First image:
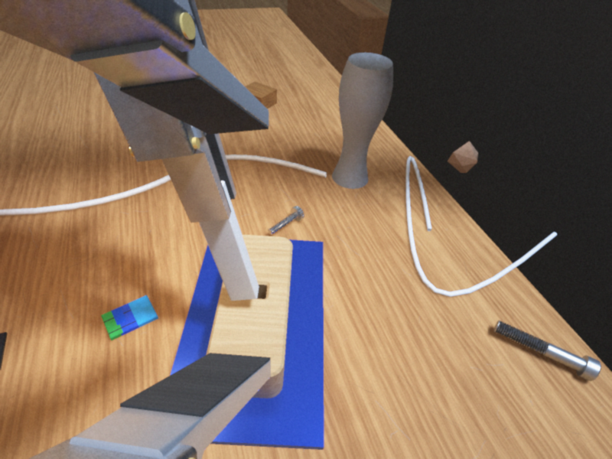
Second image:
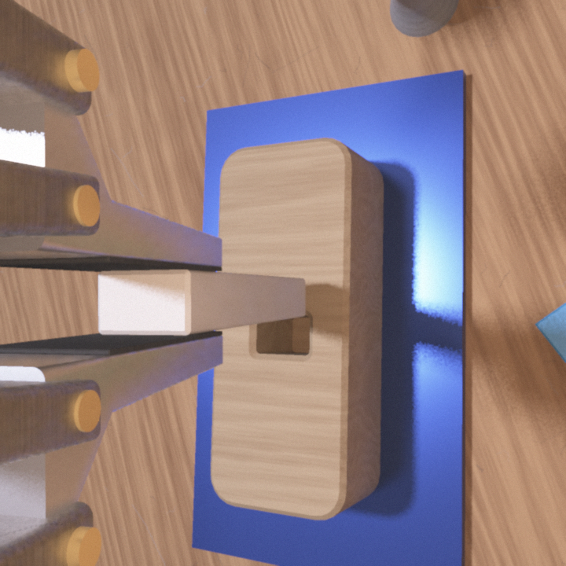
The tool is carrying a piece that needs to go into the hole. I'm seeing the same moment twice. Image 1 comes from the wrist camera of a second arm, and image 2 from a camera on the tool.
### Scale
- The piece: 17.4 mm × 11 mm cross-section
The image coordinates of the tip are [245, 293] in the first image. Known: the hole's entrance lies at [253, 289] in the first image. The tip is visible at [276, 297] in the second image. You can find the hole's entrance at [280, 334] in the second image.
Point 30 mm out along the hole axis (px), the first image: [251, 260]
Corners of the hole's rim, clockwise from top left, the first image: [240, 281], [267, 283], [265, 297], [238, 295]
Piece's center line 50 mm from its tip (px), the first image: [223, 235]
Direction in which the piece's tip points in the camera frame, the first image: [0.14, 0.76, 0.63]
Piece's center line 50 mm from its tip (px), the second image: [213, 299]
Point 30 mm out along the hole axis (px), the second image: [227, 334]
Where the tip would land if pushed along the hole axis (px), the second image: [291, 299]
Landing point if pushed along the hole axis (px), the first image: [245, 302]

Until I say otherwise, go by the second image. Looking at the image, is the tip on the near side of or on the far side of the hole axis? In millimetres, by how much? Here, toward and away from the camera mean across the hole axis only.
Near side, 3.0 mm

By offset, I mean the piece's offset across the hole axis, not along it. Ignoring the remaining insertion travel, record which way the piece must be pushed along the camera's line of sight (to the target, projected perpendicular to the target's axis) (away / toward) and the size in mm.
Away, 3.0 mm

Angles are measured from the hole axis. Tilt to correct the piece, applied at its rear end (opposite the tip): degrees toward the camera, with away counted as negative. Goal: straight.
-12°

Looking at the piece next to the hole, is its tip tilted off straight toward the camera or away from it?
Its tip is tilted off away from the camera.

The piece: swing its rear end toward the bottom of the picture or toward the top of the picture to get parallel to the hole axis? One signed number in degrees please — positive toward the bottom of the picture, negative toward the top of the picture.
-3

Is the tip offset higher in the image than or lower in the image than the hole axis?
Higher

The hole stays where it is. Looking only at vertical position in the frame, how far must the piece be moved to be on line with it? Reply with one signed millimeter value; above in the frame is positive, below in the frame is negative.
-11.0 mm

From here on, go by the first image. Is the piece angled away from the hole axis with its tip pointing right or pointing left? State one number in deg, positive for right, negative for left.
11

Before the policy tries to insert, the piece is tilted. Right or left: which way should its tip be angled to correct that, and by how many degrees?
Left, 11 degrees

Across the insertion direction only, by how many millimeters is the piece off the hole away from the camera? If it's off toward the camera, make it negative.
-10.0 mm

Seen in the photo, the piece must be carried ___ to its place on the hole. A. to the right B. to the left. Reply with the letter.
A

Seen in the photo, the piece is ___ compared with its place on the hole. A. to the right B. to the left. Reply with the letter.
B
